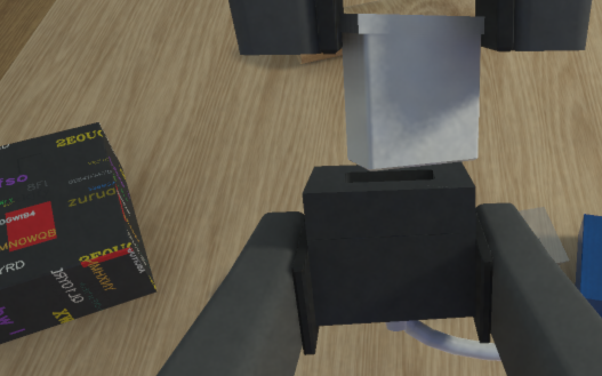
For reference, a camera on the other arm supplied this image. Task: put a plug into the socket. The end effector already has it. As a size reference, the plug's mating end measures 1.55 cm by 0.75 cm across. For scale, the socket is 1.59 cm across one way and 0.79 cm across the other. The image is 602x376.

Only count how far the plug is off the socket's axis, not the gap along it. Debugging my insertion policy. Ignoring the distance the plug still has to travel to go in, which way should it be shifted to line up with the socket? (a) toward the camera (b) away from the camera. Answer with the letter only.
b

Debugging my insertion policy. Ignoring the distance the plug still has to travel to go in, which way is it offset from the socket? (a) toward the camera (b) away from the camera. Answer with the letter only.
a

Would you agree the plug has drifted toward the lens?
Yes

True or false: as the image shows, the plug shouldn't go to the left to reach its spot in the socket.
False

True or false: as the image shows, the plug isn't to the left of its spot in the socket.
True

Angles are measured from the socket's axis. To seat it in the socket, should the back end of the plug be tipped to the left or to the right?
left

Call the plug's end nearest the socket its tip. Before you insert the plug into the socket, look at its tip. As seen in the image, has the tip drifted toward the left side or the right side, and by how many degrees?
The left side, 1.6 degrees
